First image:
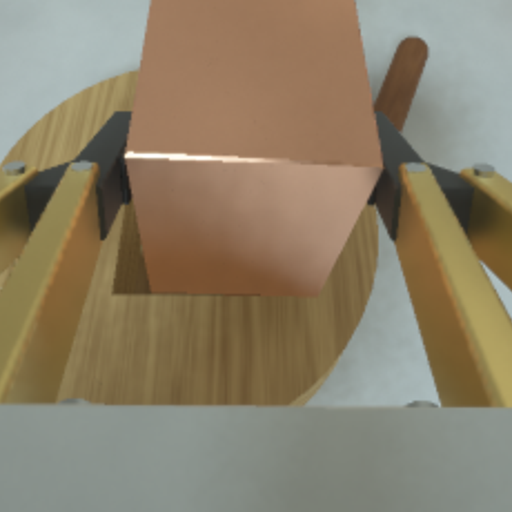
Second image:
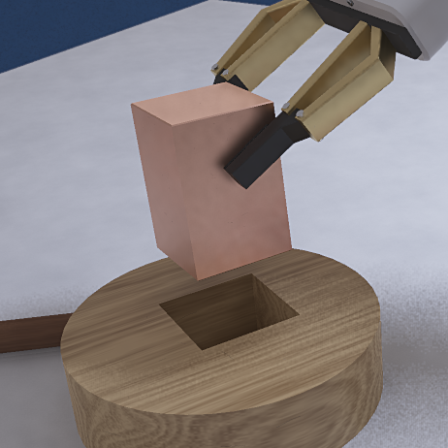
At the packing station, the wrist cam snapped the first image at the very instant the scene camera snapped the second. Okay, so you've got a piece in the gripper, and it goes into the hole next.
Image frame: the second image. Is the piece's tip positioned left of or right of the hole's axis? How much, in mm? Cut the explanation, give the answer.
Right, 1.5 mm

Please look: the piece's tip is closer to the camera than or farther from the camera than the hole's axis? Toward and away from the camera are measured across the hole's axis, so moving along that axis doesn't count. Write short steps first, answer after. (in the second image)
The second image: bottom at [223, 249], hole at [228, 309]
The first image: bottom at [236, 219], hole at [191, 226]
Let g be the gap along the axis, d the offset away from the second image's camera, and s the offset to the right in the second image
s ≈ 1.5 mm
In the second image it looks 35.2 mm out along the axis: 0.86 g + 0.51 d = 35.2
In the first image it looks 17.5 mm across the axis (right is positive): 0.81 d - 0.58 s = 17.5
Solving: g = 27.5 mm, d = 22.7 mm
Final answer: Farther

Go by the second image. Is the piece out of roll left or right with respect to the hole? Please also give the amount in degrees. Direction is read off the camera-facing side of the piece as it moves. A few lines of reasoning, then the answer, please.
Across its bottom, its midline runs from [177, 264] to [267, 235]
Matched to the hole, that would run from [177, 264] to [267, 235]
So it's rolled about 0°
Final answer: 0°

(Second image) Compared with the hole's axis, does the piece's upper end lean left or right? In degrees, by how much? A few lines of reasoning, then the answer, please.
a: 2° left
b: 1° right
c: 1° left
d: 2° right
Bottom at [223, 249]
50 mm back along its center line: [211, 169]
If it were straight, that would be at [214, 171]
The difference has a component of 3.0 px left
At about 1.8 px/mm, that's 3.0 / 1.8 = 1.7 mm
Its upper end leans asin(1.7 / 50) = 2° that way, so its bottom points right
Final answer: a

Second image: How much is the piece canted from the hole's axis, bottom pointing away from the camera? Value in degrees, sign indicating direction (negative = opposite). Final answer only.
-3

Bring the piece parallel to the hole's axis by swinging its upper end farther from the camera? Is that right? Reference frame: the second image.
No
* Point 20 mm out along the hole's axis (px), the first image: [187, 204]
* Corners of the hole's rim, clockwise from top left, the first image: [131, 166], [259, 166], [261, 295], [111, 294]
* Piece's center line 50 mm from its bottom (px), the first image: [244, 148]
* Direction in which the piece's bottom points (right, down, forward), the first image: [-0.07, 0.61, 0.79]
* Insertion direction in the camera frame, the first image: [0.00, 0.60, 0.80]
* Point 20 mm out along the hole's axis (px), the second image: [224, 279]
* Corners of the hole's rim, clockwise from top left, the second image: [158, 304], [251, 273], [300, 314], [201, 350]
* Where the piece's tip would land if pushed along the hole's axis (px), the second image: [228, 290]
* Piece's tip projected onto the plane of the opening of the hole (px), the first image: [236, 247]

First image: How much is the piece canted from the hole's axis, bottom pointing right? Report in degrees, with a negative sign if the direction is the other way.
-4
